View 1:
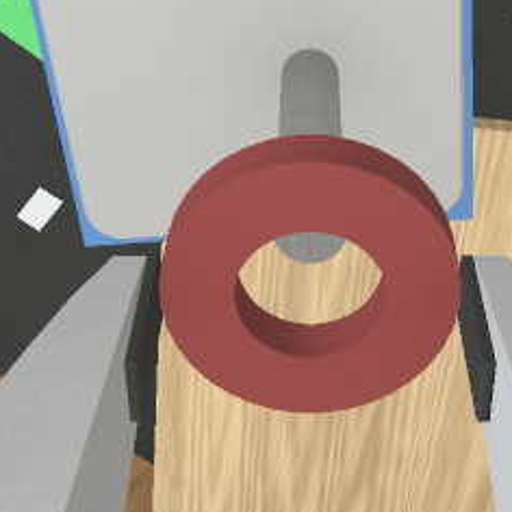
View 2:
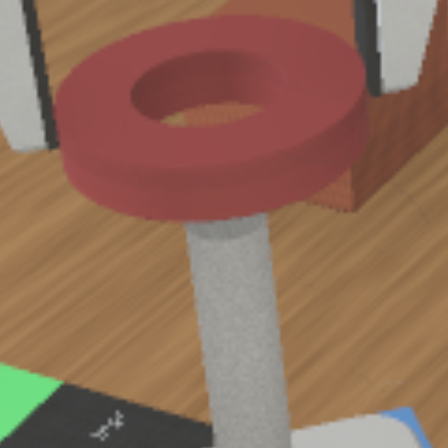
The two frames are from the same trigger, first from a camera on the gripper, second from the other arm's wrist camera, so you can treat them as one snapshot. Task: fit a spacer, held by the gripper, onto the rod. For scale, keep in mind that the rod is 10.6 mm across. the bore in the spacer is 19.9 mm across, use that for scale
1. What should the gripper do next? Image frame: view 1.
It's lined up and straight, so guide it straight on.
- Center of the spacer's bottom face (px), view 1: (310, 264)
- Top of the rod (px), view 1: (310, 232)
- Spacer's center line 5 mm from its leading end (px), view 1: (310, 285)
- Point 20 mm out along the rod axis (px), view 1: (310, 311)
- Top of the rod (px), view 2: (225, 218)
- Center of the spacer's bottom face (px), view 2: (215, 141)
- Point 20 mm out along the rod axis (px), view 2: (208, 82)
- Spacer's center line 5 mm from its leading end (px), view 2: (211, 107)
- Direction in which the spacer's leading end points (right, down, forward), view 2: [0.12, 0.82, 0.56]
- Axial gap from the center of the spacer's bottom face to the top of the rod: 11 mm
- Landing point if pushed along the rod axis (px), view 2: (224, 213)
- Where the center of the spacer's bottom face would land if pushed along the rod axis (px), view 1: (310, 224)
